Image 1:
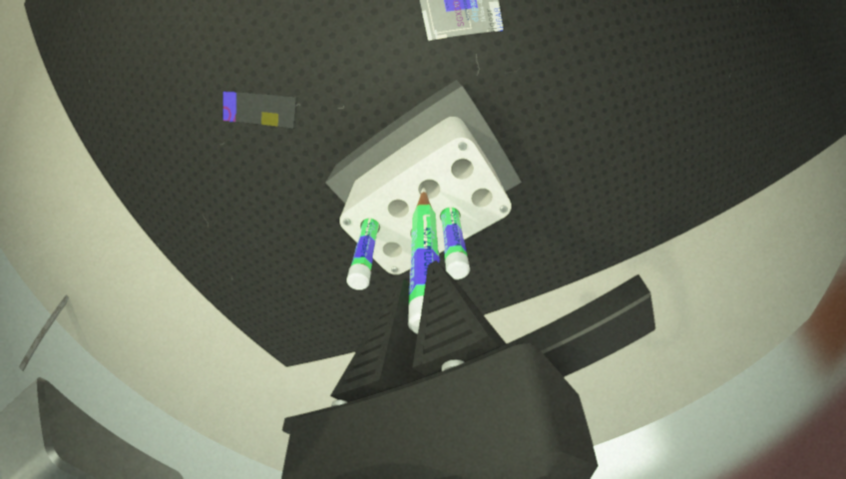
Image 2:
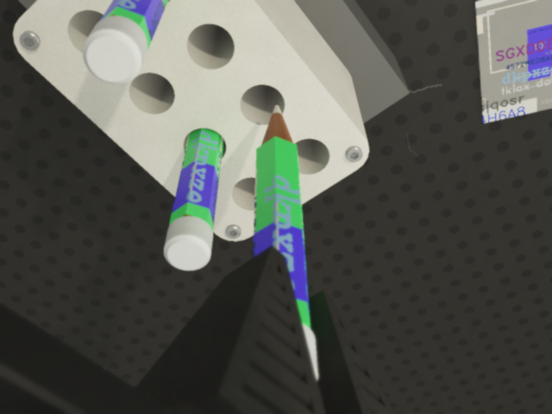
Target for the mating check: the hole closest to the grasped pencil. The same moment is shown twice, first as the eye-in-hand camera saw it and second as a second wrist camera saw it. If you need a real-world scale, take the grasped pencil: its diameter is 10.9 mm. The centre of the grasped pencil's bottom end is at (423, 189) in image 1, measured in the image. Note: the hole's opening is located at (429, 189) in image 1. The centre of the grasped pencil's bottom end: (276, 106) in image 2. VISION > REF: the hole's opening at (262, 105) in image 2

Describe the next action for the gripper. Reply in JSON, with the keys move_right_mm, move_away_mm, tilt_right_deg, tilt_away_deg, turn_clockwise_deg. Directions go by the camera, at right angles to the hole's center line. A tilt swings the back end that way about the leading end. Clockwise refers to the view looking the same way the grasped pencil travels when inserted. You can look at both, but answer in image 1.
{"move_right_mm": 3.1, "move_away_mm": 4.3, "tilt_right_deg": 0, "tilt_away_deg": 0, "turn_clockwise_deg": 0}
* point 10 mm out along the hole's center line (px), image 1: (429, 197)
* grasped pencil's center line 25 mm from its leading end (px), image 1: (424, 213)
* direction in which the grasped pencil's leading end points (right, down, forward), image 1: [-0.01, -0.59, 0.81]
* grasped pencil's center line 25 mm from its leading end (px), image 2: (277, 155)
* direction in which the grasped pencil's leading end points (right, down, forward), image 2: [-0.01, -0.59, 0.81]
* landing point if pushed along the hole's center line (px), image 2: (276, 93)
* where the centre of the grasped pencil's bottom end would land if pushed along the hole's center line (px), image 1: (423, 182)
